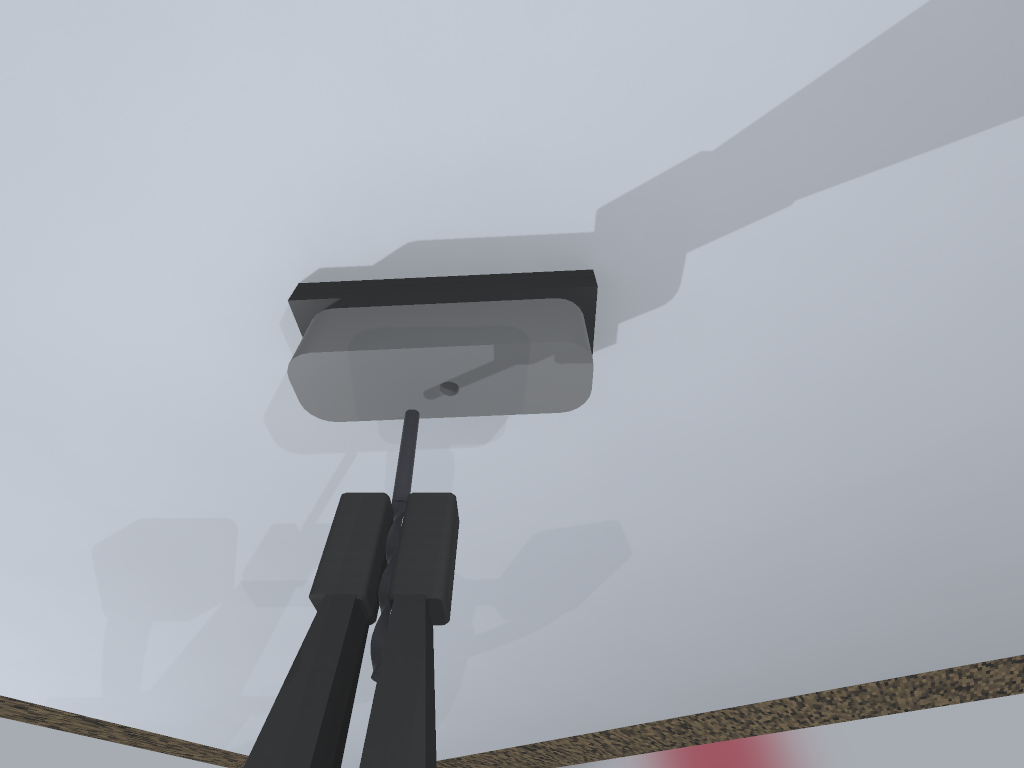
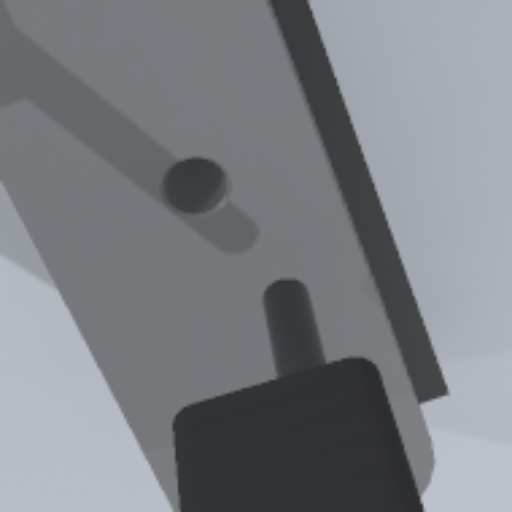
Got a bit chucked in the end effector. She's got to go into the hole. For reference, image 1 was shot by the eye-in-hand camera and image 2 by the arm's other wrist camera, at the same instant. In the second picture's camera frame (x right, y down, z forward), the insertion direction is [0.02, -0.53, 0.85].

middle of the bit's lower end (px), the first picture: x=412, y=413
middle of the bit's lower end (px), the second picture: x=285, y=296
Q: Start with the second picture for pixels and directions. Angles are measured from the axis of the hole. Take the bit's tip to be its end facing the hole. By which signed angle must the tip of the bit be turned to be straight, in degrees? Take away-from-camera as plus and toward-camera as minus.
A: -3°
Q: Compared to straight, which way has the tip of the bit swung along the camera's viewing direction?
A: Away from the camera
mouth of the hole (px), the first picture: x=449, y=389
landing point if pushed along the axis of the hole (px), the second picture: x=279, y=268
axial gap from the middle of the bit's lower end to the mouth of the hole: 4.2 mm
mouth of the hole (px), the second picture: x=195, y=188
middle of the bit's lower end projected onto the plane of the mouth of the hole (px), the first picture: x=414, y=401
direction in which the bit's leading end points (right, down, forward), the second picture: [0.04, -0.49, 0.87]
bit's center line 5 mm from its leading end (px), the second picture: x=293, y=331
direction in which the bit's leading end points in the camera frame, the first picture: [-0.06, -0.65, 0.76]
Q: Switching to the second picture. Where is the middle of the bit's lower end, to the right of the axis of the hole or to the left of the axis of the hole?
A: right
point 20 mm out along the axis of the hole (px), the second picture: x=216, y=338
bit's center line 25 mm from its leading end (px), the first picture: x=400, y=502
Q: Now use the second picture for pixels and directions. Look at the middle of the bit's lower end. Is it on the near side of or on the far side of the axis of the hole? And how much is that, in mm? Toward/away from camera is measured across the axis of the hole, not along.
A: 8.1 mm to the far side
